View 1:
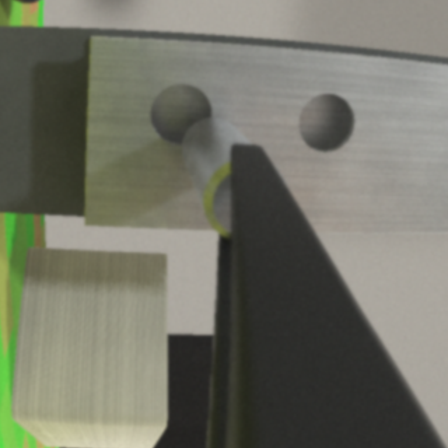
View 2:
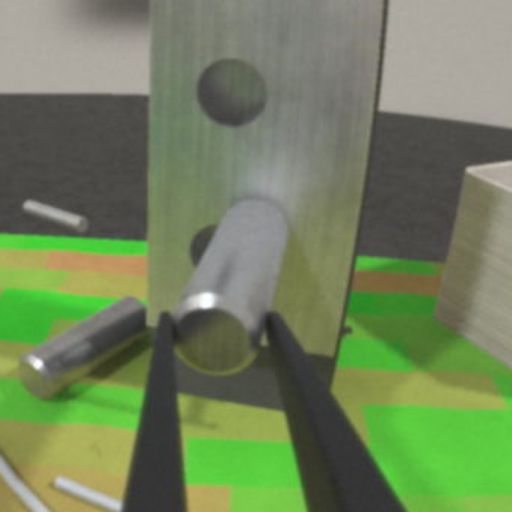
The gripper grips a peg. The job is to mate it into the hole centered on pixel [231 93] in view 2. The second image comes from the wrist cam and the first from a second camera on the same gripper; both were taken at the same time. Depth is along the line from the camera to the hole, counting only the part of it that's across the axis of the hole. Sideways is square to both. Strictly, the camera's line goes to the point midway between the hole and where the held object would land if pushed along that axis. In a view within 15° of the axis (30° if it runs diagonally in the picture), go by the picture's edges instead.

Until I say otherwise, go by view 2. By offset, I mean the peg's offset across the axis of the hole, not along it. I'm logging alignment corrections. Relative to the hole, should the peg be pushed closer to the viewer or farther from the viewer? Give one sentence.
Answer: It should be pushed closer to the viewer.
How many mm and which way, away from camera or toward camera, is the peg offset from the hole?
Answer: 32.5 mm away from the camera.
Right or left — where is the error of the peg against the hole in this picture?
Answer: Right
